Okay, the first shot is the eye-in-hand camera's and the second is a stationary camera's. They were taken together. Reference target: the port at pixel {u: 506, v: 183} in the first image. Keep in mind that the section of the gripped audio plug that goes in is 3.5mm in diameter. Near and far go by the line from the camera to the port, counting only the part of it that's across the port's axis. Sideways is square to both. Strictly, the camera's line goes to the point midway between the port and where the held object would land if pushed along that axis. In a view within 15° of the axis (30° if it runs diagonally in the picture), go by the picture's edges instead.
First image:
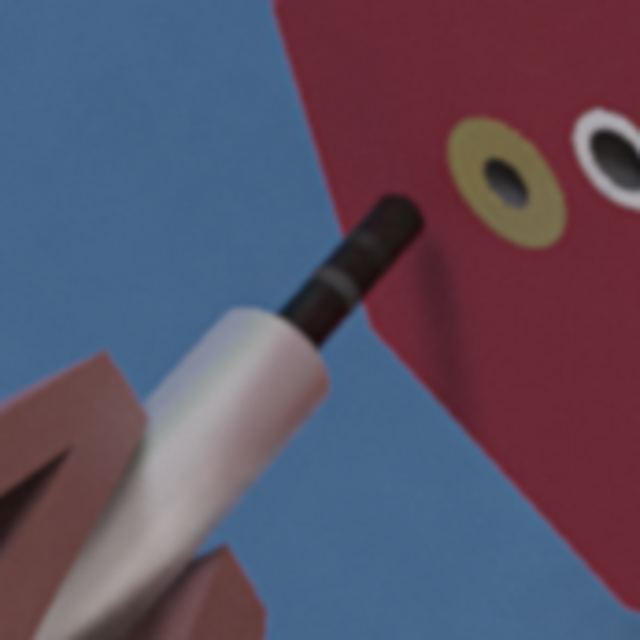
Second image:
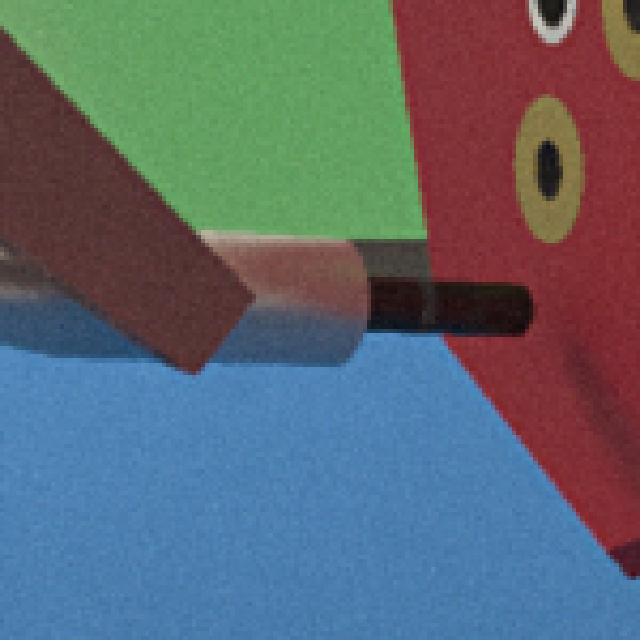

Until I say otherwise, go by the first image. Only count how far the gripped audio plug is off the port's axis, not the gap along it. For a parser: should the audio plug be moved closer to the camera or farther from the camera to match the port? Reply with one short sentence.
It should be moved closer to the camera.
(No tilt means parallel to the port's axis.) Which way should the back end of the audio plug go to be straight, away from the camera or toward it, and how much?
Away from the camera, 4 degrees.
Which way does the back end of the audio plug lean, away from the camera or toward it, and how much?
Toward the camera, 4 degrees.
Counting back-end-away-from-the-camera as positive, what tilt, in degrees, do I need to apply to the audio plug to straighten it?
4 degrees
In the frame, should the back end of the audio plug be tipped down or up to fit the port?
up
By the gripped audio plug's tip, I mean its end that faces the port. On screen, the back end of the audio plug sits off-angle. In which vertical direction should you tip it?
Up
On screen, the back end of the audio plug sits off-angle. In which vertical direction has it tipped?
Down
